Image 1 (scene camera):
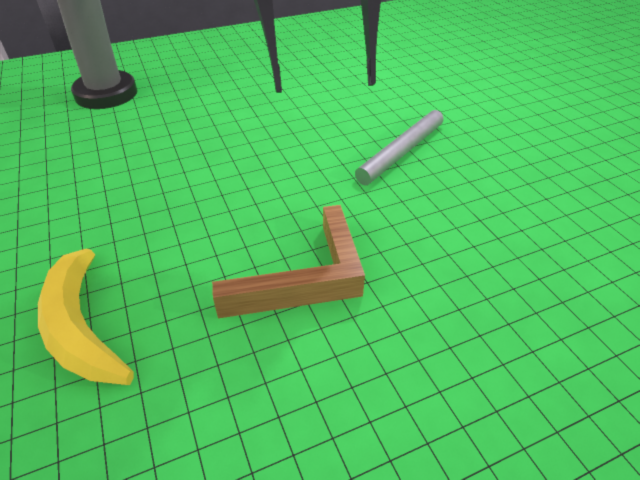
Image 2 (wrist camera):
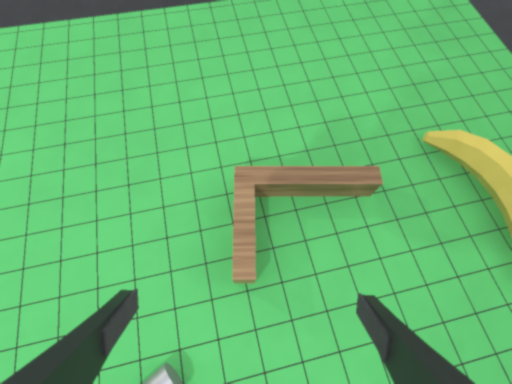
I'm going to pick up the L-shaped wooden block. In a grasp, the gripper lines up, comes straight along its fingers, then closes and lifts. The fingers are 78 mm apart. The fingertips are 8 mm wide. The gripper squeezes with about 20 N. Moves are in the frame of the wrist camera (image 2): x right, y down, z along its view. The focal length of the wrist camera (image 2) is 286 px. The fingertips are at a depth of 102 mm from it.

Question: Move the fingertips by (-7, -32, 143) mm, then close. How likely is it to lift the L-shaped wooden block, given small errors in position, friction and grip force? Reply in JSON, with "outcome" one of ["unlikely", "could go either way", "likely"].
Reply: {"outcome": "could go either way"}

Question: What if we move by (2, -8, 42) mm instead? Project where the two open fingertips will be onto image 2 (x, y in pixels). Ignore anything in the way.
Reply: (177, 251) and (331, 254)

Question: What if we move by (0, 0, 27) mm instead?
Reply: (162, 276) and (335, 280)
